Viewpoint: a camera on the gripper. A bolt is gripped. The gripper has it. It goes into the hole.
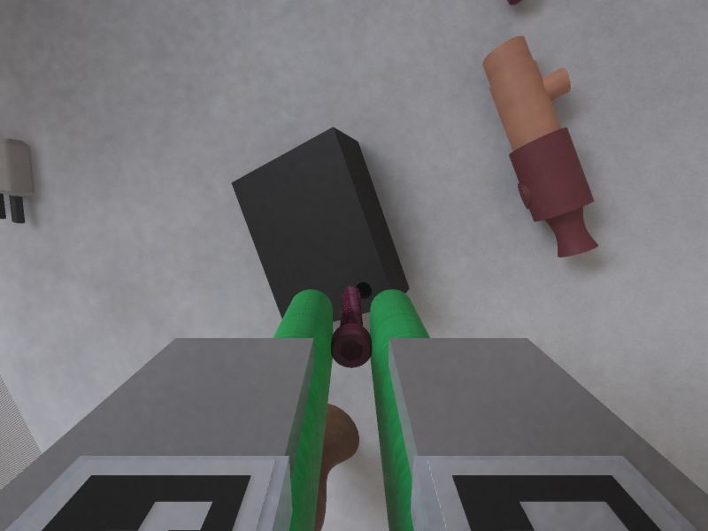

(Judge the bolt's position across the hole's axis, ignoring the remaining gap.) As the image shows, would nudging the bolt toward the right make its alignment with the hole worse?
No
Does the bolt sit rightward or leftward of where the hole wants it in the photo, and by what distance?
Leftward, 0.7 mm
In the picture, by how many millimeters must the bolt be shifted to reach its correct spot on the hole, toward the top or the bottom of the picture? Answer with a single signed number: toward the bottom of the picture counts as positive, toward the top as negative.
+1.4 mm
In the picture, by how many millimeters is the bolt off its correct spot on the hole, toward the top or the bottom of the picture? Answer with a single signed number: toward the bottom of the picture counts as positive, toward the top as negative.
-1.4 mm
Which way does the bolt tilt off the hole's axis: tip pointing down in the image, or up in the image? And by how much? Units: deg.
up, 4.2 degrees
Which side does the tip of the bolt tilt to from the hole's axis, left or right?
left
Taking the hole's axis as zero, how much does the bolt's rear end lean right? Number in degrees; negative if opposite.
20.6
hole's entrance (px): [363, 290]
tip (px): [351, 293]
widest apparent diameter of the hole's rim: 17 px
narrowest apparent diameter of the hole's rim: 16 px
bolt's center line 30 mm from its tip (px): [351, 333]
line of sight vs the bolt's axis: 18.9 degrees
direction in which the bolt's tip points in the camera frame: [0.00, -0.26, 0.97]
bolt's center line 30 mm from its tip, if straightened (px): [309, 322]
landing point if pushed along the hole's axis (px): [361, 286]
